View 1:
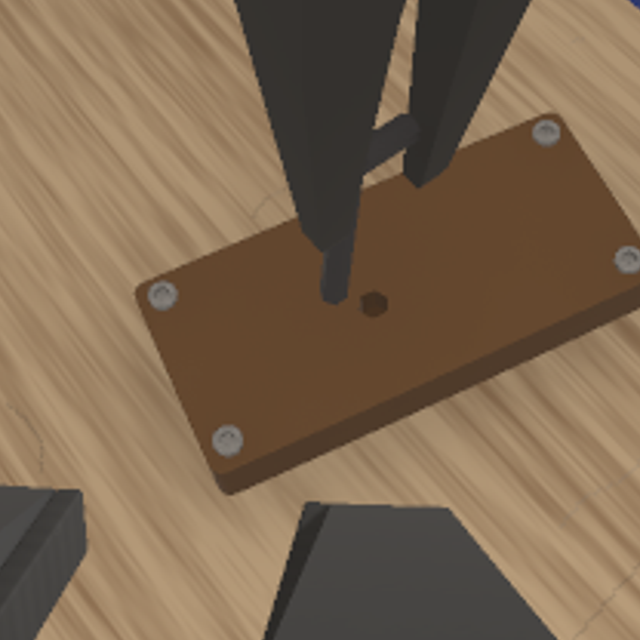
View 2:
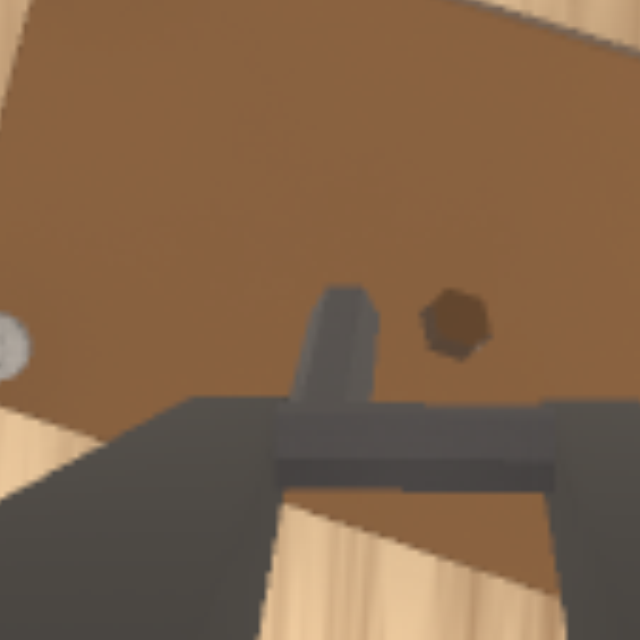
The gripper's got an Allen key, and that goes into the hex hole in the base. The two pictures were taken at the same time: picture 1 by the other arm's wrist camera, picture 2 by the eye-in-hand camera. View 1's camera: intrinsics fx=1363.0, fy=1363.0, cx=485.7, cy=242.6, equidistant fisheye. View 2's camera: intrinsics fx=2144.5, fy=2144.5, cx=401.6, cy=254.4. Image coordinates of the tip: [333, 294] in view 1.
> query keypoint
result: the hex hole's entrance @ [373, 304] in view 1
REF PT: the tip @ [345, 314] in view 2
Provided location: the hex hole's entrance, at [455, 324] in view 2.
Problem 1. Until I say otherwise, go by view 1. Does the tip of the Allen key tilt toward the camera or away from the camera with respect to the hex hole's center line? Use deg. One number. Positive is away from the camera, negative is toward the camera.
-3
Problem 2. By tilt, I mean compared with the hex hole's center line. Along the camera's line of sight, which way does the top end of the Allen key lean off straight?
Away from the camera
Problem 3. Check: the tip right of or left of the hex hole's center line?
Left
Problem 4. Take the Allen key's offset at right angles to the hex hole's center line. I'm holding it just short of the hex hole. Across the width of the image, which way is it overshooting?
To the left.
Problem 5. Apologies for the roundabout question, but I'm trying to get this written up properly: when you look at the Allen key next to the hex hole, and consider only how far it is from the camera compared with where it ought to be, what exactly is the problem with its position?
It's too close to the camera
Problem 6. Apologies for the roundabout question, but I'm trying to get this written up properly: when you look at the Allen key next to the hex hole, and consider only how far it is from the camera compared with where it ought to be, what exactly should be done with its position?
Move it farther from the camera
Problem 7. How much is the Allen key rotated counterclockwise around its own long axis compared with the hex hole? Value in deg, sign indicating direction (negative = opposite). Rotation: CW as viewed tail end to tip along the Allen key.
16
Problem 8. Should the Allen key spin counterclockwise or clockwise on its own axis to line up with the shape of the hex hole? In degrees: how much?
Clockwise, 16°
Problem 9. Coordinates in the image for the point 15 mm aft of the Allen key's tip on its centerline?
[338, 251]
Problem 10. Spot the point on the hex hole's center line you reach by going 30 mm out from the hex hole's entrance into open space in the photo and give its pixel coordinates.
[365, 229]
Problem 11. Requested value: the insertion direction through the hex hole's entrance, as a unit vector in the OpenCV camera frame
[-0.02, 0.50, 0.87]
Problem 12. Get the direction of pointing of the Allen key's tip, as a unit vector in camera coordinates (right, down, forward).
[-0.16, 0.56, 0.81]
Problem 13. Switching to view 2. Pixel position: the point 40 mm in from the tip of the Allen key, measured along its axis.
[323, 441]
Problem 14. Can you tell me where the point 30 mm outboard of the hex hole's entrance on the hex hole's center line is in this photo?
[400, 394]
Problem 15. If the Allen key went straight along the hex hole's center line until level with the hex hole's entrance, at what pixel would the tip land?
[368, 293]
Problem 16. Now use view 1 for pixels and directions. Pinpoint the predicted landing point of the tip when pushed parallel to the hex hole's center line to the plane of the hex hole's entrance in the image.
[337, 319]
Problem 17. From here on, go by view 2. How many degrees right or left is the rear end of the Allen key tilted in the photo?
9° right.
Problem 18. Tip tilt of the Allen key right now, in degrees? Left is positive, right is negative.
+9°
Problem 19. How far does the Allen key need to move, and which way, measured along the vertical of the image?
2.5 mm toward the bottom
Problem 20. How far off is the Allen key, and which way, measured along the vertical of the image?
2.5 mm toward the top
